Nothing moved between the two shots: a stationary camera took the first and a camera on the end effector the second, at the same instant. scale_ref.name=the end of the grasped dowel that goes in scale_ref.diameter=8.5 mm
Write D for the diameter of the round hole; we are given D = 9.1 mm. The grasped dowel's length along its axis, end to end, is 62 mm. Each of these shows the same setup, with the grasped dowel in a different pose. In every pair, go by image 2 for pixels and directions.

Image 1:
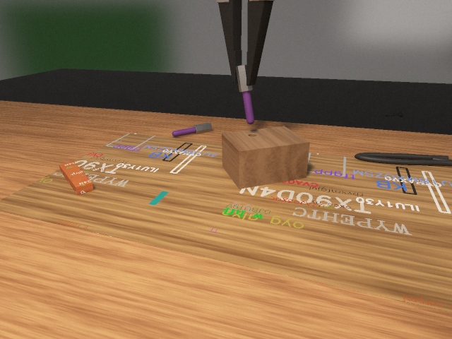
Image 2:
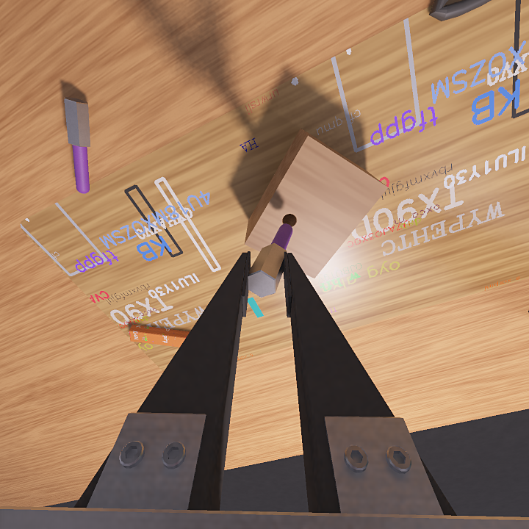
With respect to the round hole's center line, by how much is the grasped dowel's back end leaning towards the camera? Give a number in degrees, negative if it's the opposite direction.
4
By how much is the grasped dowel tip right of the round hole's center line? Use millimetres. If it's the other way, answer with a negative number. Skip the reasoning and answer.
-2.3
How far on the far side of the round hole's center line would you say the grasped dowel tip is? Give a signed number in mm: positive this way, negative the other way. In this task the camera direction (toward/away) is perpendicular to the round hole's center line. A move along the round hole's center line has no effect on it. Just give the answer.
-0.5

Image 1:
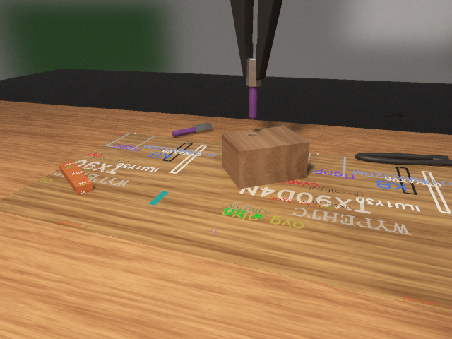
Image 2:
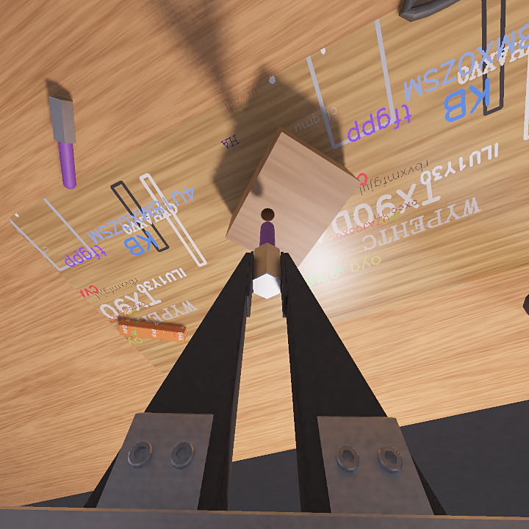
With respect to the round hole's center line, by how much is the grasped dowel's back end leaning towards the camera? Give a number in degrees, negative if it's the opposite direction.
0
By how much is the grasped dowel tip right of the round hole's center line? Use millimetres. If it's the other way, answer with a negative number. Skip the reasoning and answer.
0.0
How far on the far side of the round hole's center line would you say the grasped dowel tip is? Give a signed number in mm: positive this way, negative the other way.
0.0

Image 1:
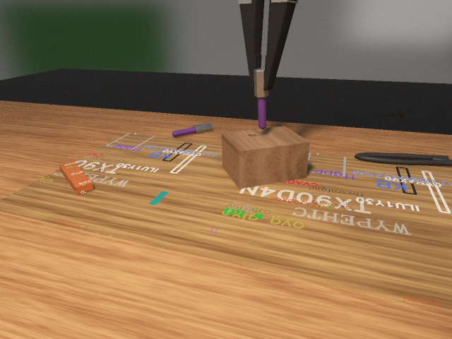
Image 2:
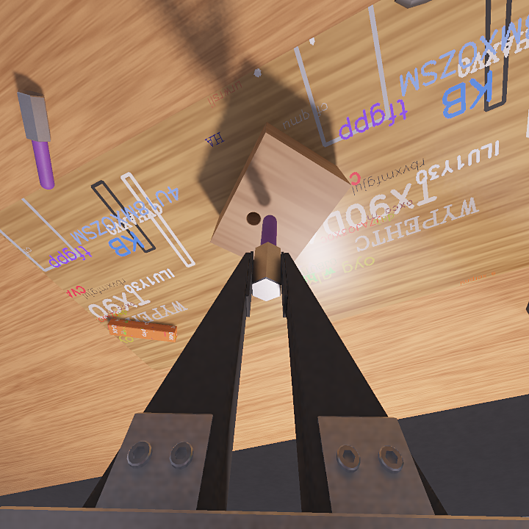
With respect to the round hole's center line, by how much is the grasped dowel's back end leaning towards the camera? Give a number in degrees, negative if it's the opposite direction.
-4
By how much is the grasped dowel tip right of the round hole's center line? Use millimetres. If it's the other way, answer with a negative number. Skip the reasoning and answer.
10.2
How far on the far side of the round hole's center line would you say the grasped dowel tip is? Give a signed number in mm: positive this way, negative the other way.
-4.7

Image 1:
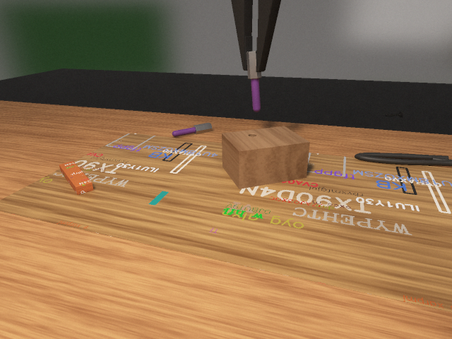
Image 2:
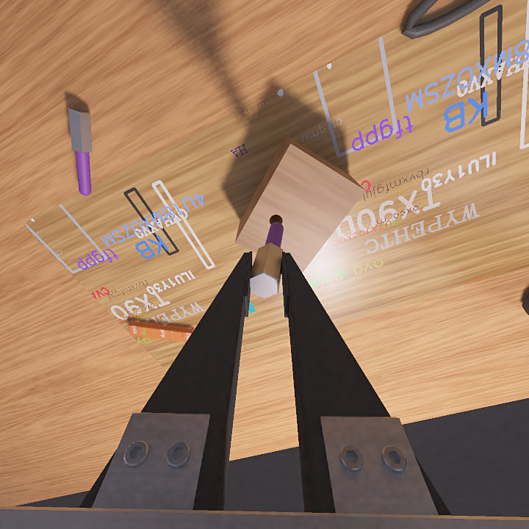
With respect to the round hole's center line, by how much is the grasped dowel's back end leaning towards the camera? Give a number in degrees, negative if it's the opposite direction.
1
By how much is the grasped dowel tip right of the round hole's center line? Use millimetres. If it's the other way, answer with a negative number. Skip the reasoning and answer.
0.7
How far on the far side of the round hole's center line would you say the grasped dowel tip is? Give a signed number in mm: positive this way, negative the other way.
-6.8

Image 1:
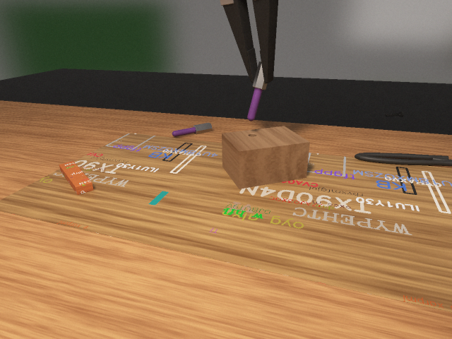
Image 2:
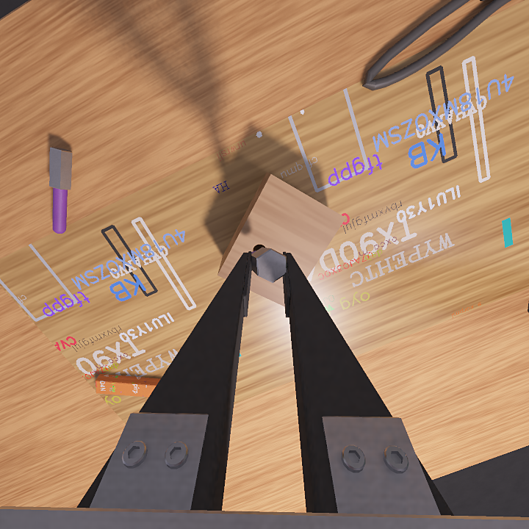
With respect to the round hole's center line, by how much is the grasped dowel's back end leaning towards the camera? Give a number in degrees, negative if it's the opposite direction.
15
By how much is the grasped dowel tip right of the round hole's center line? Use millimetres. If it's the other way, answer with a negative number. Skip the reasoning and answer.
-3.8
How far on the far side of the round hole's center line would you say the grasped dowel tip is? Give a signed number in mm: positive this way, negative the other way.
-0.8
